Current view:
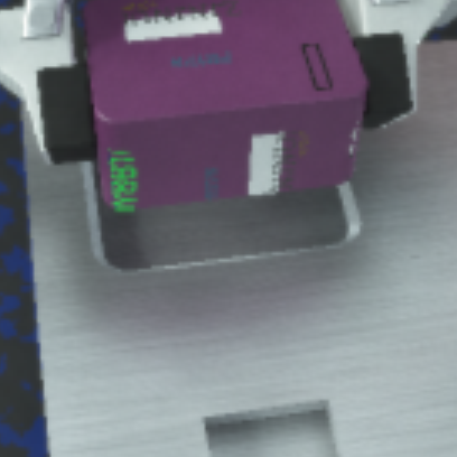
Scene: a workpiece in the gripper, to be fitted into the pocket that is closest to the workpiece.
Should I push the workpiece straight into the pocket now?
Yes. It's lined up and straight, so push it straight in.
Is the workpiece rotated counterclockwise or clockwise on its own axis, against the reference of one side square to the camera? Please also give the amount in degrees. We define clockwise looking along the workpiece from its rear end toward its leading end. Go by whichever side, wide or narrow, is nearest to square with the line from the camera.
counterclockwise, 11°
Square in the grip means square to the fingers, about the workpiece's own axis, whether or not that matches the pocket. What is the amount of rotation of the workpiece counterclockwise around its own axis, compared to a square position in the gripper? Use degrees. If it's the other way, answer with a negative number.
0
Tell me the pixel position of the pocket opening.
(217, 183)
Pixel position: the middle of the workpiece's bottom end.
(218, 133)
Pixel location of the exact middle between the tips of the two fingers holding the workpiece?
(225, 137)
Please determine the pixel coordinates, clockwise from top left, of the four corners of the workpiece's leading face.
(91, 88), (316, 64), (355, 182), (107, 212)
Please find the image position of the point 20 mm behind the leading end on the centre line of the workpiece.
(220, 58)
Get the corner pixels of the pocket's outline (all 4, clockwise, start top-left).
(88, 134), (316, 108), (356, 237), (104, 268)
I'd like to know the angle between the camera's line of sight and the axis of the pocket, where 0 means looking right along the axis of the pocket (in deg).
41°
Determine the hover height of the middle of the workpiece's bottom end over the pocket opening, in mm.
15.1 mm
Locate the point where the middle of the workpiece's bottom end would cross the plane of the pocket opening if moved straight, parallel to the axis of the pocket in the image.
(217, 183)
